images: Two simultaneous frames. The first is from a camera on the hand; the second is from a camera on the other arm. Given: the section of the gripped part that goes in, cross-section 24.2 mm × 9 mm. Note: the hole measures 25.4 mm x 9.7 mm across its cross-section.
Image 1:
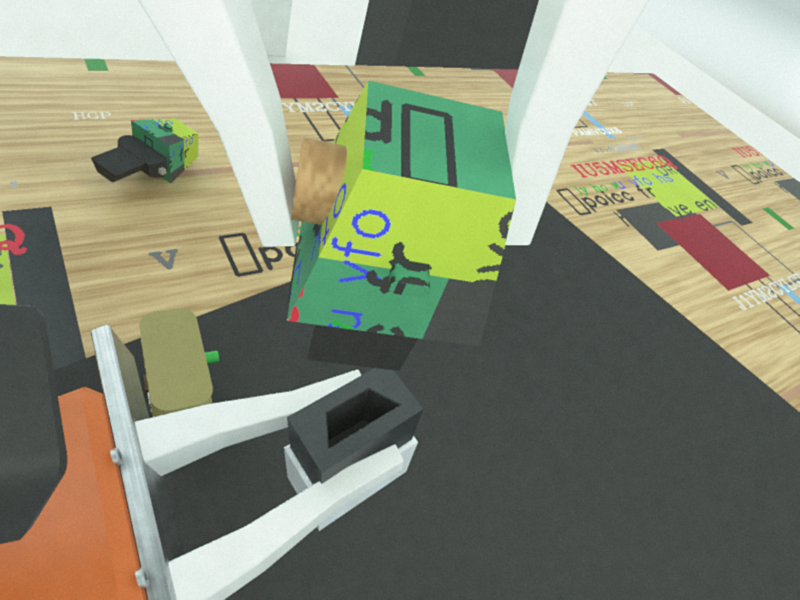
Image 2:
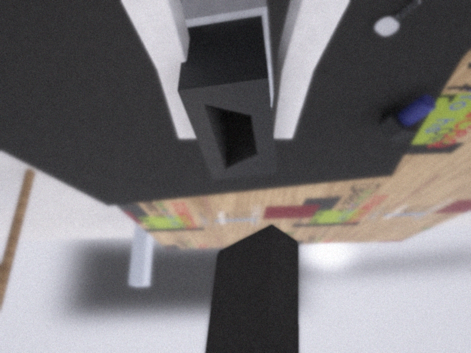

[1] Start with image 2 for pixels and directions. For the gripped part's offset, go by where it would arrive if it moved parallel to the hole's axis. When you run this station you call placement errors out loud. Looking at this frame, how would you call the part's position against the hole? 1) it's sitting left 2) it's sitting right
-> 2
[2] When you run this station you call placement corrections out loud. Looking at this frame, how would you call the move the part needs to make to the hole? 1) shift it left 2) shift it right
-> 1
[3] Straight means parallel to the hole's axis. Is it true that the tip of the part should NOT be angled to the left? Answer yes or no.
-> no
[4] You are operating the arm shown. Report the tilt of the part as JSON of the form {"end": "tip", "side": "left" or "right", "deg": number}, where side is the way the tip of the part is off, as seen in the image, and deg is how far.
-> {"end": "tip", "side": "right", "deg": 7}
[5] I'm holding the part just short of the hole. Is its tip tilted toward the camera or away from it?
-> Toward the camera.
